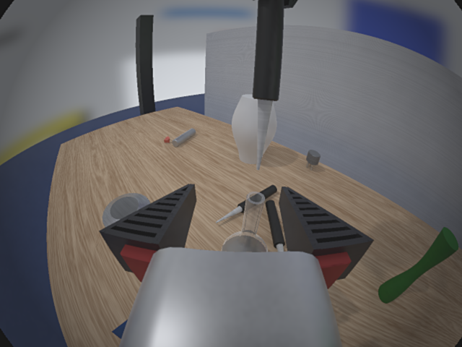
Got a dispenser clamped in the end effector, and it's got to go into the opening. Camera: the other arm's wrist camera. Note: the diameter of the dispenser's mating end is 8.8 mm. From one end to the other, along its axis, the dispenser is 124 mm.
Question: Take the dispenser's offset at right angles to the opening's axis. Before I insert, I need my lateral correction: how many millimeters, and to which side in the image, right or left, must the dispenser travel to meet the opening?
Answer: 1.9 mm, right
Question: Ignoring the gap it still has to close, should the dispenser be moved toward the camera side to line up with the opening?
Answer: No
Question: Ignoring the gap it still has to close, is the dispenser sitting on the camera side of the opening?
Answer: Yes
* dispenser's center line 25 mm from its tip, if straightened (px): [263, 133]
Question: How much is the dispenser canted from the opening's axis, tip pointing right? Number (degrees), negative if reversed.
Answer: 2
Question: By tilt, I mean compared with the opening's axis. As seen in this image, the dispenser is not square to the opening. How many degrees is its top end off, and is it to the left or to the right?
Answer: 2 degrees, to the left
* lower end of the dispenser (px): [257, 169]
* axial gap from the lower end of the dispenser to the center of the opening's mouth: 26.0 mm
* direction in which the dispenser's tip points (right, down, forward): [-0.06, 0.90, 0.44]
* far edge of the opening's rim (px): [256, 193]
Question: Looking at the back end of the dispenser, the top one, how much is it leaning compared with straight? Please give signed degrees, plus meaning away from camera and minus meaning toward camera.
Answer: +8°
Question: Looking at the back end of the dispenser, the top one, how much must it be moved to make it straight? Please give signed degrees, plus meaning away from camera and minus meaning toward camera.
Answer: -8°
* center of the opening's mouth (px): [255, 197]
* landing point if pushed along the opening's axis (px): [253, 198]
